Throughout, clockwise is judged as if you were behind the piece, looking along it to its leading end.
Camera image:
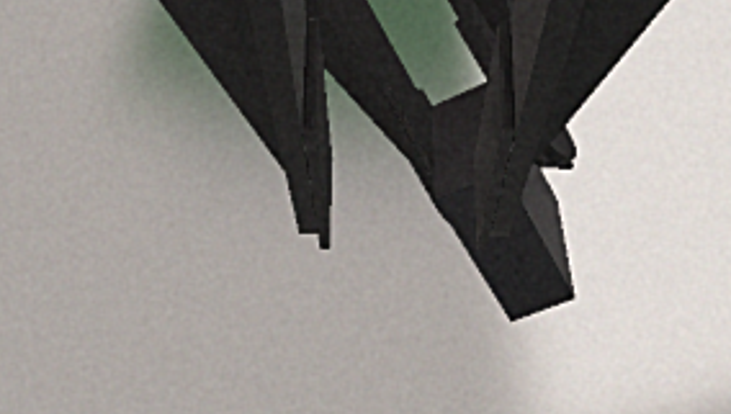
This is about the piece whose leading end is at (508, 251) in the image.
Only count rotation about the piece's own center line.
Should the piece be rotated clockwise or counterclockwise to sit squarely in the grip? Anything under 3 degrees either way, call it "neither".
Clockwise
